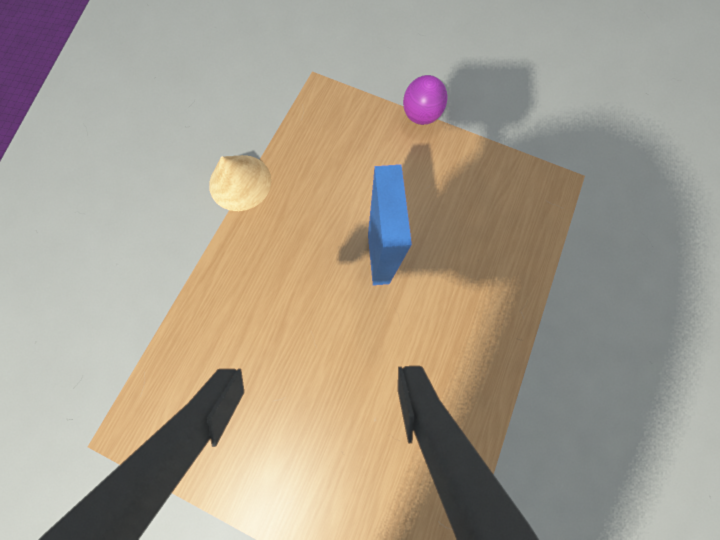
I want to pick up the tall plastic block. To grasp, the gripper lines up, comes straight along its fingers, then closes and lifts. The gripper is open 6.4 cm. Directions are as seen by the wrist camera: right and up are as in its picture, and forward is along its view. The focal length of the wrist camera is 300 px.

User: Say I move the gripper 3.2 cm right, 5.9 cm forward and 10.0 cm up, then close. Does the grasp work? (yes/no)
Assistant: yes

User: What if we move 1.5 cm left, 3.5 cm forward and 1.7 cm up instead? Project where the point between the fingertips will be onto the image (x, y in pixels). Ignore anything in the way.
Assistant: (301, 323)

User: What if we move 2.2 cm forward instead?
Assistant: (326, 363)
